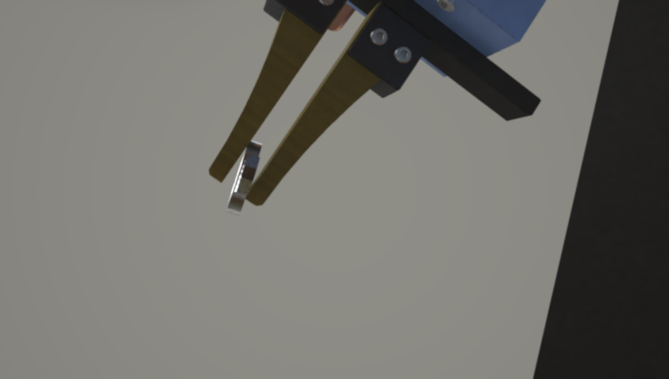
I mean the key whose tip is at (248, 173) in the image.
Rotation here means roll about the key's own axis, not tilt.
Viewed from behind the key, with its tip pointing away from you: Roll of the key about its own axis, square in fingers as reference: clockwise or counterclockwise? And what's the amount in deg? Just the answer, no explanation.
Clockwise, 16.4°
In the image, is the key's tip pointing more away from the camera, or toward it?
Toward
